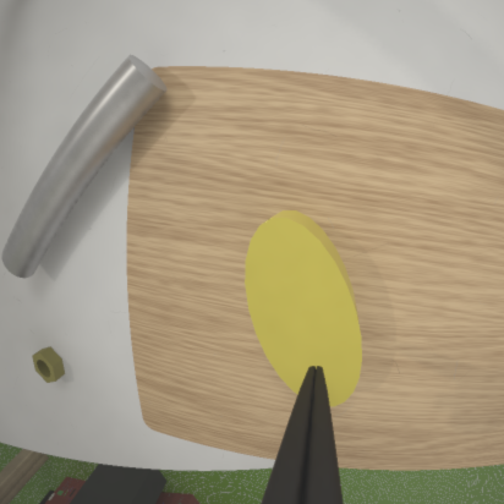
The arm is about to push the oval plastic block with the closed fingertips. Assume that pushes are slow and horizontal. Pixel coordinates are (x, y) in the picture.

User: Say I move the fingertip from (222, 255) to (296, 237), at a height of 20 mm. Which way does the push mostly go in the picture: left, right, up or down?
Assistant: right

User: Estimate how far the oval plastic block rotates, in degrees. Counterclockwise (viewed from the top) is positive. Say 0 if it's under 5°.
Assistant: -24
